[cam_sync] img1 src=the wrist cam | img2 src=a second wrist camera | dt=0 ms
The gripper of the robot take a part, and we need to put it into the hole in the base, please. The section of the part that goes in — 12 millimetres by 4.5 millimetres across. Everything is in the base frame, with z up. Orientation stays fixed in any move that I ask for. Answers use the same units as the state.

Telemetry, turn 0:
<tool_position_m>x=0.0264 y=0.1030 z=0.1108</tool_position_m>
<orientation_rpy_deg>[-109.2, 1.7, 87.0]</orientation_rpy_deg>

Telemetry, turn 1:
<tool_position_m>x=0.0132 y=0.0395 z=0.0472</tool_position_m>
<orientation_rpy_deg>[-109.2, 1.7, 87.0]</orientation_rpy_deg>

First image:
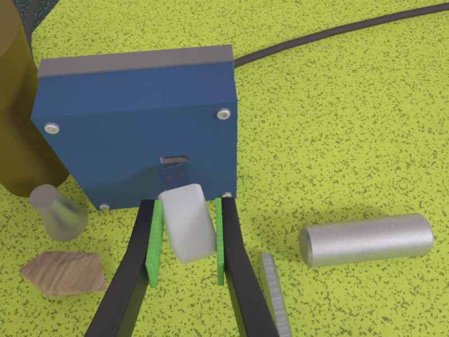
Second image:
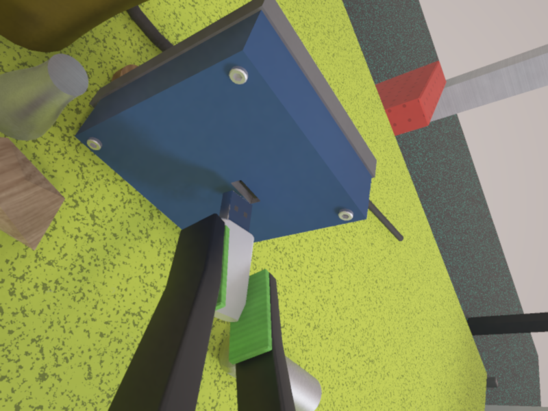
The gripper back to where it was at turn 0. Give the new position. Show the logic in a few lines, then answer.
Now at x=0.0132 y=0.0395 z=0.0472
Move by x=0.0132 y=0.0635 z=0.0636
x: 0.0132 + 0.0132 = 0.0264
y: 0.0395 + 0.0635 = 0.1030
z: 0.0472 + 0.0636 = 0.1108
So: x=0.0264 y=0.1030 z=0.1108
